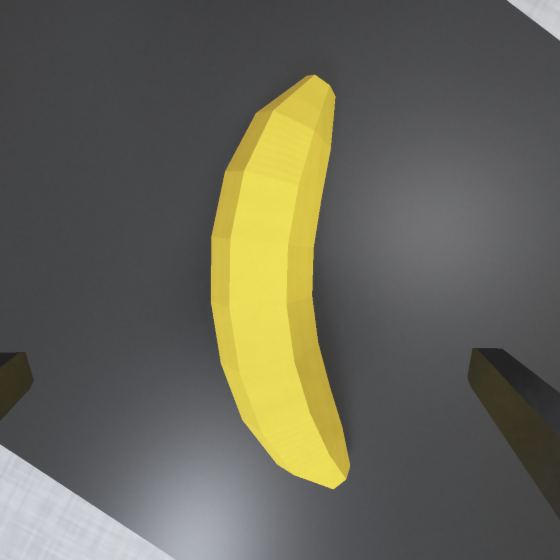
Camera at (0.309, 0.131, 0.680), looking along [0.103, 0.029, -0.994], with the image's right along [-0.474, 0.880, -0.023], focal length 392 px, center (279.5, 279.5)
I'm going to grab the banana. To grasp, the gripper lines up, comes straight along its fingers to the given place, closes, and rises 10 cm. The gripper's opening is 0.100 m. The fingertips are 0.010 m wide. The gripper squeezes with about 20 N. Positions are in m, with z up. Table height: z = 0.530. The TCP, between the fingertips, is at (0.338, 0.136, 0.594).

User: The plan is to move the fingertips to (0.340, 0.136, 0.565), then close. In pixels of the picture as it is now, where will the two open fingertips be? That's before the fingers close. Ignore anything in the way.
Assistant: (90, 339) and (421, 336)

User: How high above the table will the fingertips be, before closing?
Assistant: 0.035 m

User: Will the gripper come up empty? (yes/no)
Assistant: yes

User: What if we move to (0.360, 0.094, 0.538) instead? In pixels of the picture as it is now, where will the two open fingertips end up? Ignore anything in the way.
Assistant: (3, 314) and (270, 311)

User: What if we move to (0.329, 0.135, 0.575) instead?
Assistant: (86, 311) and (450, 307)
